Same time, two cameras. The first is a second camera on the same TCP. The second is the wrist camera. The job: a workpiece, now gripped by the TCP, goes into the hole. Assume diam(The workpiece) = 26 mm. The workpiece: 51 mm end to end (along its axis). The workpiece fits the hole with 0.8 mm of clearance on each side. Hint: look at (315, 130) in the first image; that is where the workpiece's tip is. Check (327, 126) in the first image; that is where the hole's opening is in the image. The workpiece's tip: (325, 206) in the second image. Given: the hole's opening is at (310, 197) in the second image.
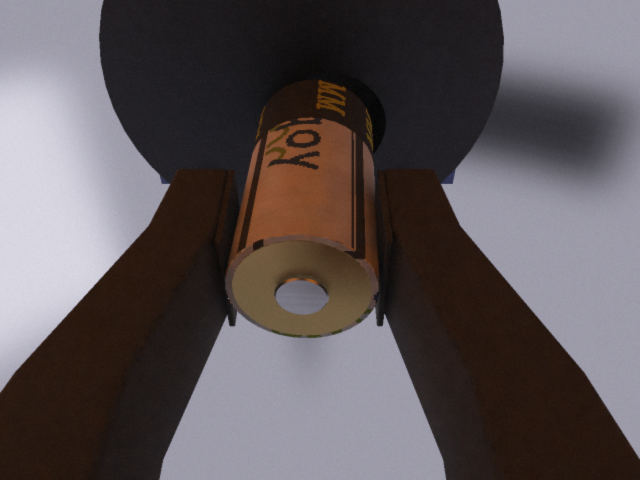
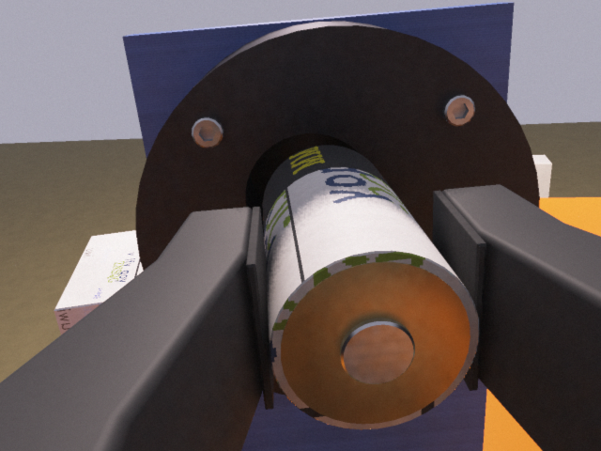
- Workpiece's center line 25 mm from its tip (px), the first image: (309, 198)
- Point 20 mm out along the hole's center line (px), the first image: (328, 177)
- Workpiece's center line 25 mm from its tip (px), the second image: (344, 258)
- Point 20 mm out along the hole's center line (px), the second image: (317, 235)
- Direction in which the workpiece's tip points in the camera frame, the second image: [-0.08, -0.38, 0.92]
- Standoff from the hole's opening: 3.3 mm
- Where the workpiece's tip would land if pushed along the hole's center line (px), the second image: (323, 200)
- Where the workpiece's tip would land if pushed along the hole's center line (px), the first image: (315, 123)
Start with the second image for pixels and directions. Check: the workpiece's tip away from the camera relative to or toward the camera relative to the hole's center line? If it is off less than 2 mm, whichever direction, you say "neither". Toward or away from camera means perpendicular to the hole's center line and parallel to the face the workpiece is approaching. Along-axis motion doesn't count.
neither
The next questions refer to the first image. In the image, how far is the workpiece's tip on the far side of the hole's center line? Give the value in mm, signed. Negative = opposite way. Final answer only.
-1.0
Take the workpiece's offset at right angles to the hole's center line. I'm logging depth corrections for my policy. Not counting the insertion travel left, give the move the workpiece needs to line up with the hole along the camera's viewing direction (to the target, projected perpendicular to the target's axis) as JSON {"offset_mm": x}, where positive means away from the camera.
{"offset_mm": 1.0}
